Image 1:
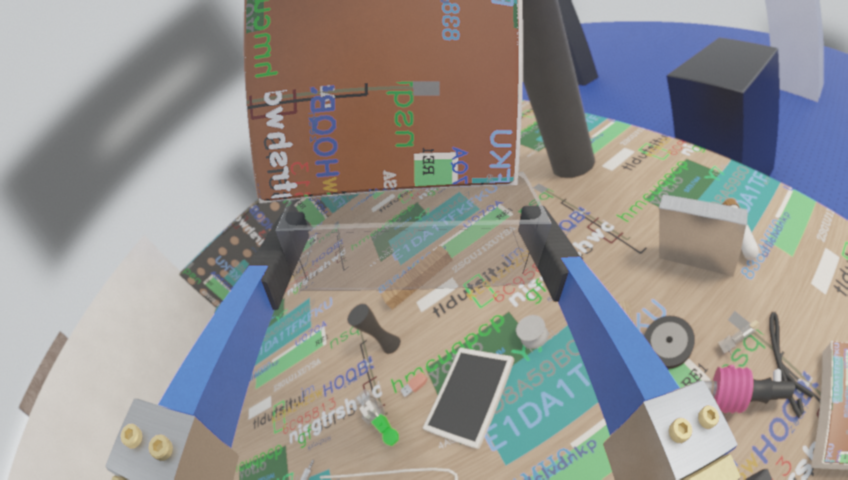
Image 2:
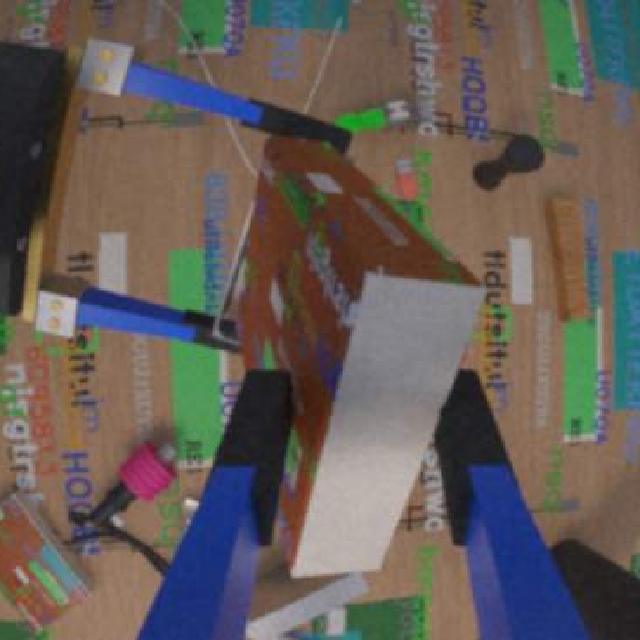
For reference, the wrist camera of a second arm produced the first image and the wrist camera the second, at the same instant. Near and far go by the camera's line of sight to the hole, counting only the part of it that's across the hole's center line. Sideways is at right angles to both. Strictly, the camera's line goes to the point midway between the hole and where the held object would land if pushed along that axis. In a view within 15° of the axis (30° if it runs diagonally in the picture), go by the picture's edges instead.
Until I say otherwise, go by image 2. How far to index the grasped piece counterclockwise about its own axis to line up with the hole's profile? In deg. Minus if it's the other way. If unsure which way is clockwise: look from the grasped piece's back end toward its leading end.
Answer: -9
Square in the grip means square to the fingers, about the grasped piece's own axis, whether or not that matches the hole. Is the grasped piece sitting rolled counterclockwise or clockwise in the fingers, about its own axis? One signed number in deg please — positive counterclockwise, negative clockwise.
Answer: -14
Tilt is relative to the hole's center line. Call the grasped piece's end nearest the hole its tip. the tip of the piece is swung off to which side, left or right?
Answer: left
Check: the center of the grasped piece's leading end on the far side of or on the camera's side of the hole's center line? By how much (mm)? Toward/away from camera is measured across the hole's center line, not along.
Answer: camera's side, 7.2 mm
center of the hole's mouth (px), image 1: (412, 195)
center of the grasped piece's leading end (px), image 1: (387, 181)
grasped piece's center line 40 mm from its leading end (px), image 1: (383, 40)
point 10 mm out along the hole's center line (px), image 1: (412, 165)
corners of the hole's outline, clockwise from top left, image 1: (303, 178), (521, 173), (545, 219), (281, 226)
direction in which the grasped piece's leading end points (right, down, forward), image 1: [0.01, 0.91, 0.41]
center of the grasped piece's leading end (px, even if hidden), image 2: (280, 240)
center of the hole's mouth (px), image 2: (276, 256)
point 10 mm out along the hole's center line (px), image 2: (271, 264)
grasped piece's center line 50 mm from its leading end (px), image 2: (310, 309)
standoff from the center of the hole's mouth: 4.9 mm
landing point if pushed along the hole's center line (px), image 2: (282, 237)
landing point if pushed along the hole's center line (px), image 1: (388, 196)
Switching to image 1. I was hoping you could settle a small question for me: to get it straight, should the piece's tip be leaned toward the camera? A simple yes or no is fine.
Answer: No
